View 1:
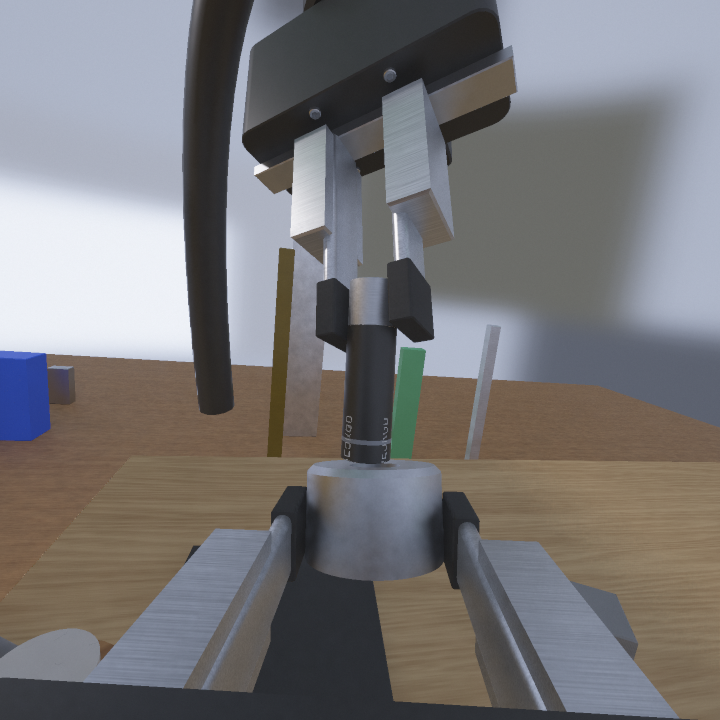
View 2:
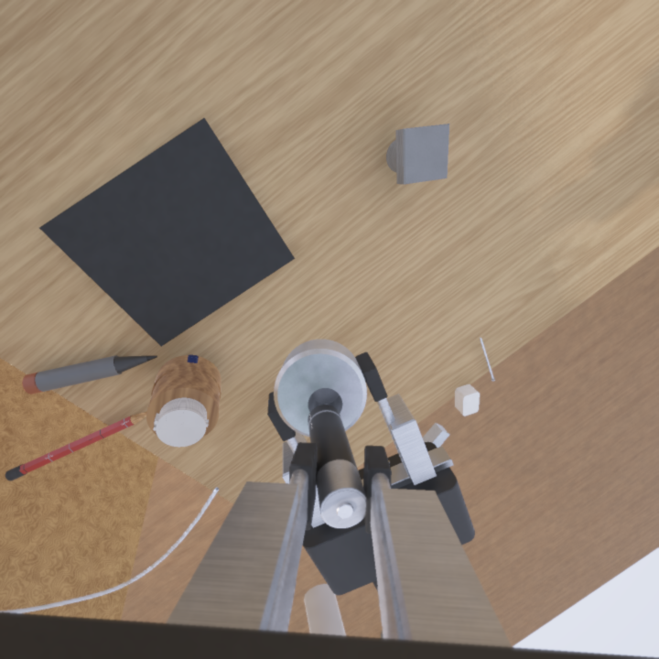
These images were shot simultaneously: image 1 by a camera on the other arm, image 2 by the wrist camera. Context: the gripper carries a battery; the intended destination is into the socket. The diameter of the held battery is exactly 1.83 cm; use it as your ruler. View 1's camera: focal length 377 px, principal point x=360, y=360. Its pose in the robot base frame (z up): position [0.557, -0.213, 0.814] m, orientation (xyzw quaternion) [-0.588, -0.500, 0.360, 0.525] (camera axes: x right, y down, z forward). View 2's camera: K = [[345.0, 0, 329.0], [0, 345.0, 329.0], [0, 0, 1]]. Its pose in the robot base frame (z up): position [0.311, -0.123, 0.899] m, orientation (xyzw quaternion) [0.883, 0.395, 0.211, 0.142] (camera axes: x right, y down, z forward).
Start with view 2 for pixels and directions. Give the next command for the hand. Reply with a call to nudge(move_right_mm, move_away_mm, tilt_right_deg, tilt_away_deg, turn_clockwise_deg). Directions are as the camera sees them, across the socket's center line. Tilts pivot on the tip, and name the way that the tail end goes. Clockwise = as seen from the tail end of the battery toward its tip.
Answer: nudge(0.7, -7.2, -7, -7, 0)
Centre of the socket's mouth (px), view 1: x=374, y=465
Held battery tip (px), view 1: x=365, y=458
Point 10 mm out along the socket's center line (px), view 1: x=374, y=438
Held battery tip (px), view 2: x=324, y=419
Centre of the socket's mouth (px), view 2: x=325, y=404
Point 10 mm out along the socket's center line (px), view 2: x=325, y=411
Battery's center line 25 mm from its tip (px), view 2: x=330, y=445
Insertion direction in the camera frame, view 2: [-0.01, -0.14, 0.99]
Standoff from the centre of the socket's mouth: 3.1 mm
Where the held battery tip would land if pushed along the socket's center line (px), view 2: x=324, y=416
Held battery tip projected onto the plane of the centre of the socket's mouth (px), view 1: x=365, y=466
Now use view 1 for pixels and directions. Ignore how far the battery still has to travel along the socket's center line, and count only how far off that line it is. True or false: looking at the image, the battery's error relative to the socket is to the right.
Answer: False
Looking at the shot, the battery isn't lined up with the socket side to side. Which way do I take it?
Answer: Right
